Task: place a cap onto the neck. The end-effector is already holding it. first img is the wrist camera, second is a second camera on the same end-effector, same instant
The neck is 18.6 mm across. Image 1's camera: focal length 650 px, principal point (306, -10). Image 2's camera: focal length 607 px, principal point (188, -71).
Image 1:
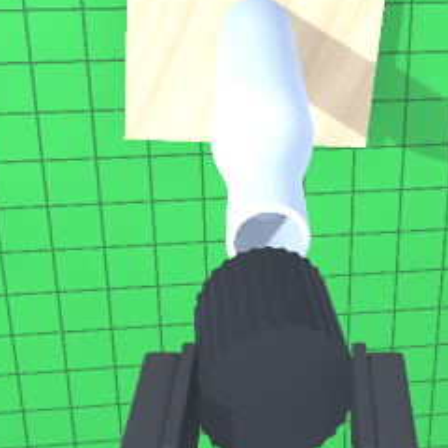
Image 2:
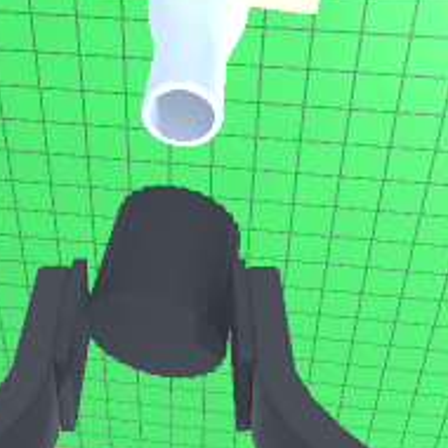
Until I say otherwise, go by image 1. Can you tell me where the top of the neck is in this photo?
(268, 242)

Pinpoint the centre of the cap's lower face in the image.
(262, 307)

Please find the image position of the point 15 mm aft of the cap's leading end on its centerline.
(274, 370)

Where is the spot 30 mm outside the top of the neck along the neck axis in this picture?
(275, 352)

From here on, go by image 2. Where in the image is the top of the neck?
(181, 116)

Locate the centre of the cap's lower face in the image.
(178, 227)

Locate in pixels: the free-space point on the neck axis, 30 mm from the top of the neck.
(164, 229)

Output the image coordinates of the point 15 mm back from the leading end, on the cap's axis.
(160, 305)

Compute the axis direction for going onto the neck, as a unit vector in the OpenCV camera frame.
[0.09, -0.41, 0.91]

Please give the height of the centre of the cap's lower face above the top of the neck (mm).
25

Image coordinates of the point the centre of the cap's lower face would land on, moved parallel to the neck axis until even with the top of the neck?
(190, 134)

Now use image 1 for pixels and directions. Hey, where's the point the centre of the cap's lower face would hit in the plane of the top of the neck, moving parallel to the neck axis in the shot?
(258, 221)

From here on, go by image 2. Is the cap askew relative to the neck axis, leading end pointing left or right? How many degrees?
5 degrees right

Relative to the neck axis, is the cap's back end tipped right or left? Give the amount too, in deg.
5 degrees left

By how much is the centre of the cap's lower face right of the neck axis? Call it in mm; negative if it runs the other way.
3

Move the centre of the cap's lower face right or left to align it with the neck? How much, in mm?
3 mm left

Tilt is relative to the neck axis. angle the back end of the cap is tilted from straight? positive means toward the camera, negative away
-5°

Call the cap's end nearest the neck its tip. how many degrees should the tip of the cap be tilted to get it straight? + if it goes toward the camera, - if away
-5°

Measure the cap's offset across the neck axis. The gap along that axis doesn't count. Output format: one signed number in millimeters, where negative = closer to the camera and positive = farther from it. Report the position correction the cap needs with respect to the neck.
-5

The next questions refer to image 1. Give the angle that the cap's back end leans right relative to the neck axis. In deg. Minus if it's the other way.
6

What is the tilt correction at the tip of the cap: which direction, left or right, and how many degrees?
Right, 6°

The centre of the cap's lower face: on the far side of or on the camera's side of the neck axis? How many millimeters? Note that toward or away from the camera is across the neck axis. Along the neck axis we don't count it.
5 mm to the camera's side
